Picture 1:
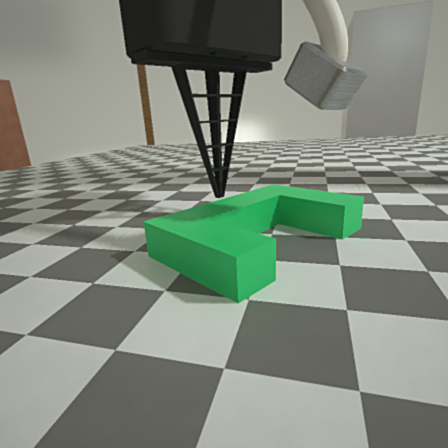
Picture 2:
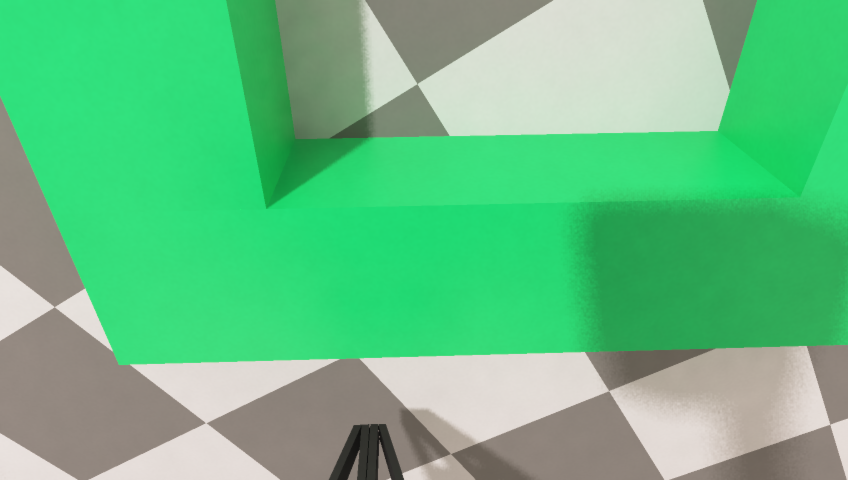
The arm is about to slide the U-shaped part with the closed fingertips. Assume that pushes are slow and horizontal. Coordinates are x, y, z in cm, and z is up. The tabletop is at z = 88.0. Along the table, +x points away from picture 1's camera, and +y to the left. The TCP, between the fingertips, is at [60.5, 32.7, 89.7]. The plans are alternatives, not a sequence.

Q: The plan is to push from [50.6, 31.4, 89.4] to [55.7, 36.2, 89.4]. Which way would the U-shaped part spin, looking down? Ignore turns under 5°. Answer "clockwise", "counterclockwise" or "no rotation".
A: clockwise

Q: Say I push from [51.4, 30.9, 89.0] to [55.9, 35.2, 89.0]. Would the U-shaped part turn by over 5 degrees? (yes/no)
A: yes

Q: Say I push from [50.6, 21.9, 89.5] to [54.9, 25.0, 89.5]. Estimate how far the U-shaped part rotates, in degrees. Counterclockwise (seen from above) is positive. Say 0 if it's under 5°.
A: 12

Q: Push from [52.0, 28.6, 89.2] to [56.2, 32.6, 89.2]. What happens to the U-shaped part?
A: It slides along with almost no turn.

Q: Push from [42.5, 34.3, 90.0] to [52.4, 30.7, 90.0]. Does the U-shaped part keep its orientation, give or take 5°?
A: Yes

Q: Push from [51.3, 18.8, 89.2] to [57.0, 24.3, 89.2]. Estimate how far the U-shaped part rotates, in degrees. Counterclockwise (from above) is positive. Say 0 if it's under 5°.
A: 16
